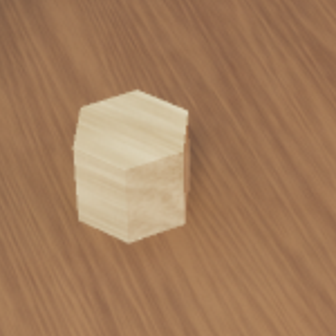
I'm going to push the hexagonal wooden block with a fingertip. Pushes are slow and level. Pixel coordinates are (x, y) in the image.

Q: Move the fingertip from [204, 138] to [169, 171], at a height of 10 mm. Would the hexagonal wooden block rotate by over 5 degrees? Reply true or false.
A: true
